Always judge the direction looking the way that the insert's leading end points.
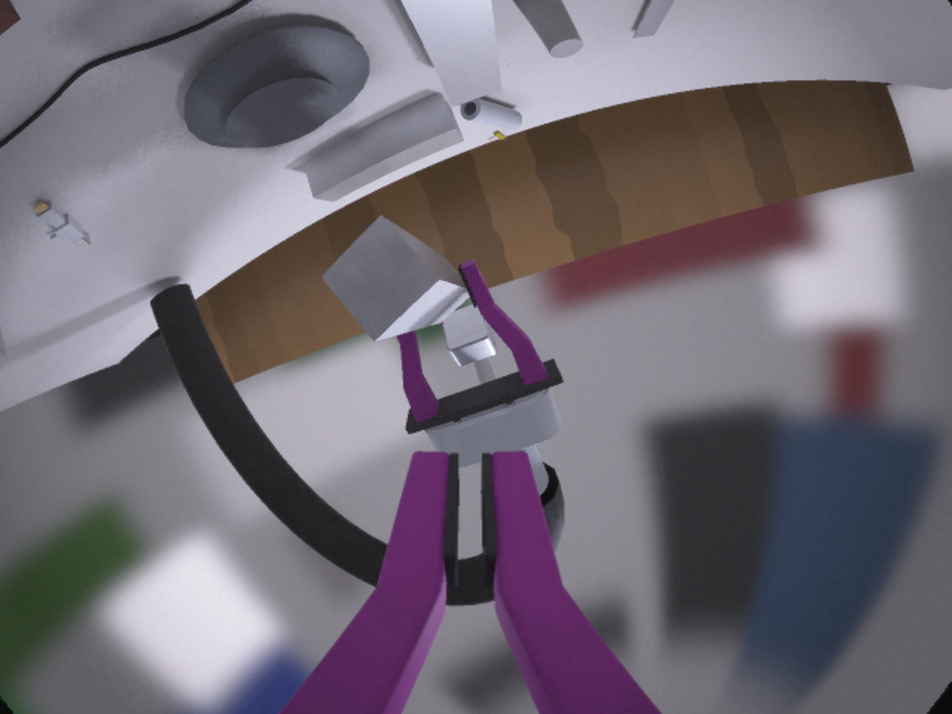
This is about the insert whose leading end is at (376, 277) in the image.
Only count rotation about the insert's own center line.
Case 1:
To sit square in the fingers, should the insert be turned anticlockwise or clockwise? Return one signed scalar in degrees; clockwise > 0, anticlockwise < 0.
-21
